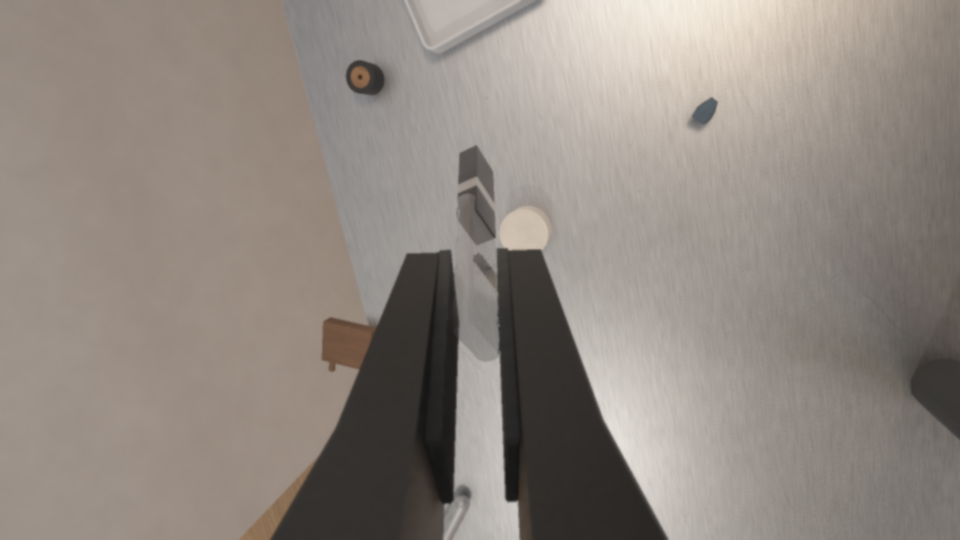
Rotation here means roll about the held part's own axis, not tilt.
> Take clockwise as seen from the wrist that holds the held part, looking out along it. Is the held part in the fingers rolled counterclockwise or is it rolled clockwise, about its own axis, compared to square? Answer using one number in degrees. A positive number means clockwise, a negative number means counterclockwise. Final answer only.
-26
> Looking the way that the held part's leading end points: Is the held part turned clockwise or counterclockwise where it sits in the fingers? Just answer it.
counterclockwise
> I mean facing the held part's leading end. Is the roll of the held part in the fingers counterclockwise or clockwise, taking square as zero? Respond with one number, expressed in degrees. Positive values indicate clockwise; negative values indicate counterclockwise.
26
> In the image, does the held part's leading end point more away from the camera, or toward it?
away
